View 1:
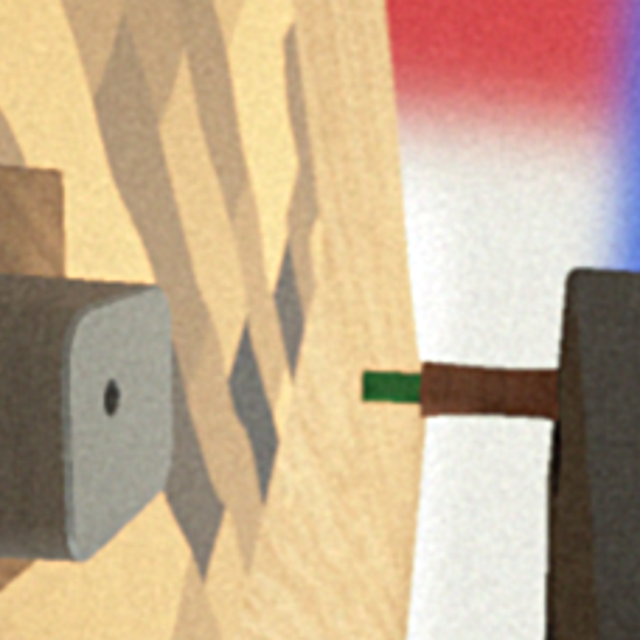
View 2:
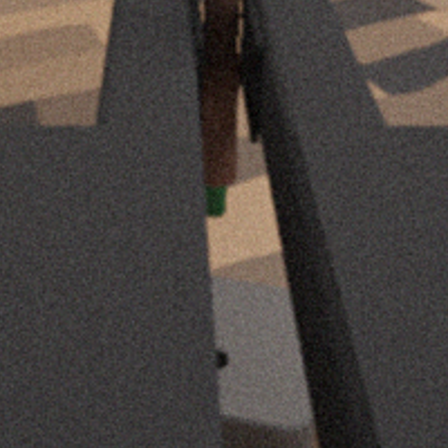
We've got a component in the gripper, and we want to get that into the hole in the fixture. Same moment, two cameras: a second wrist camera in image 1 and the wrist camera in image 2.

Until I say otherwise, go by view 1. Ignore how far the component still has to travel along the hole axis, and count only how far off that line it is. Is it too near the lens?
No
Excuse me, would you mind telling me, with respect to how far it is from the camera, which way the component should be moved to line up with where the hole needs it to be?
Nearer the camera
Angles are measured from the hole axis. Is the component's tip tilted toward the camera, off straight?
Yes.
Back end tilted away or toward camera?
away
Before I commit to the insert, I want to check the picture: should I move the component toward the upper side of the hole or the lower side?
Move it toward the lower side in the picture.
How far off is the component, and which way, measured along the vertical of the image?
3.4 mm toward the top
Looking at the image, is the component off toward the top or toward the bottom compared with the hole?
It's off toward the top of the image.
